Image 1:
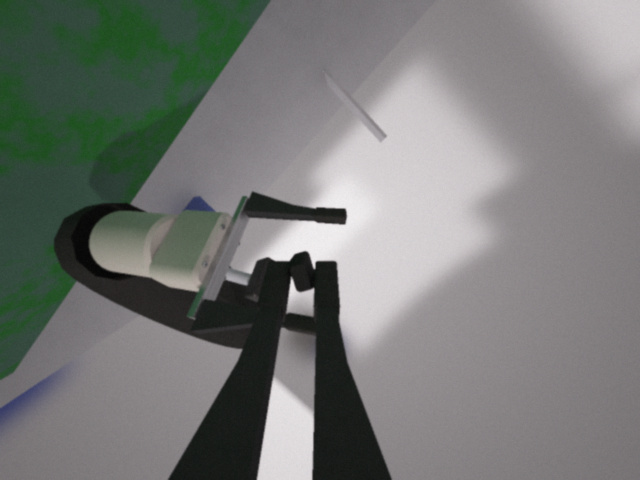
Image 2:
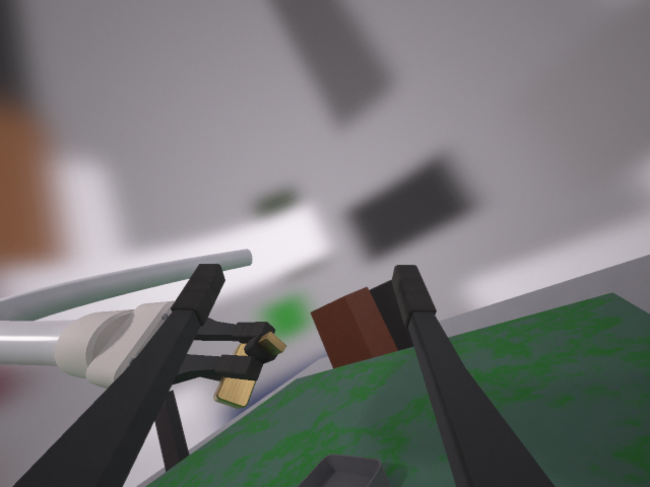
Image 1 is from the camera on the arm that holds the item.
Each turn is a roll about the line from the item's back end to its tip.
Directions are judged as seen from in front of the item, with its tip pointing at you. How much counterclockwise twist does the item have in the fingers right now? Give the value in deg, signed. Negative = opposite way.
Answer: -16
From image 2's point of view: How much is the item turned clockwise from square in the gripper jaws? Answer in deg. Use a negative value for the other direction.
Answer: 16
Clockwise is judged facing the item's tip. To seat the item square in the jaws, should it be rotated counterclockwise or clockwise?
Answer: Counterclockwise
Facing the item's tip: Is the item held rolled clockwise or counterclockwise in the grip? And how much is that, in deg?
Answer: 16° clockwise
